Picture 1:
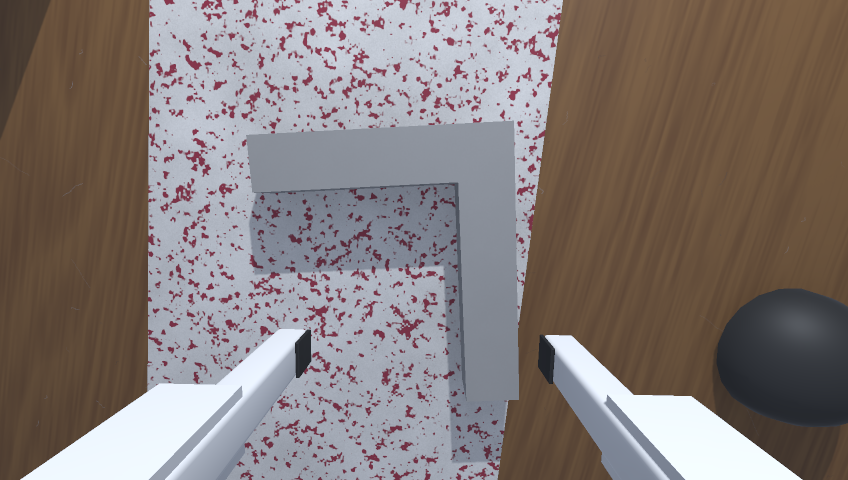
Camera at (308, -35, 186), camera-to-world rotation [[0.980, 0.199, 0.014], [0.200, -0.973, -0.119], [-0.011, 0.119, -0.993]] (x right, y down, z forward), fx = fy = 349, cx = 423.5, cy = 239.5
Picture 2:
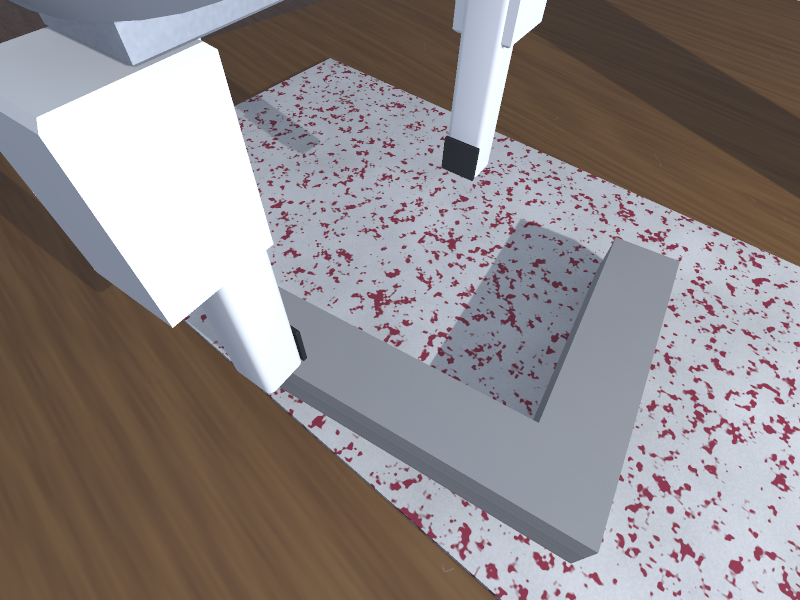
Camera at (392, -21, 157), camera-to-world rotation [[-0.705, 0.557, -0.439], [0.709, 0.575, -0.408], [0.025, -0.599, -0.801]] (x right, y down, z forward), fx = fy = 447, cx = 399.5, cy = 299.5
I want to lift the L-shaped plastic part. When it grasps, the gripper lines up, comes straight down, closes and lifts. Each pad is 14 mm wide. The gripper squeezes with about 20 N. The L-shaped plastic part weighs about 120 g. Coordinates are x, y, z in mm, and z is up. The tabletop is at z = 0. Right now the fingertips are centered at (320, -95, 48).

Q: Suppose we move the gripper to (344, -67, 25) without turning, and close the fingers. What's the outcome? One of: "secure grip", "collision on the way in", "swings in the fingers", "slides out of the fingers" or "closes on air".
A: closes on air

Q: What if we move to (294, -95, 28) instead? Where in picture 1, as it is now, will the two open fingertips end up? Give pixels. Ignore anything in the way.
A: (272, 314) and (472, 319)

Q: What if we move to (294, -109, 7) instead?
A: (285, 328) and (461, 332)

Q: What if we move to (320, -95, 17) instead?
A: (331, 319) and (518, 323)

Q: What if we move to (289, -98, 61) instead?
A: (217, 349) and (467, 354)

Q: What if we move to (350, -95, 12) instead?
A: (391, 328) and (574, 332)

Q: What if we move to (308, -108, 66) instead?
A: (258, 391) and (514, 397)

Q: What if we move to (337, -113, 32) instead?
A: (353, 372) and (555, 377)
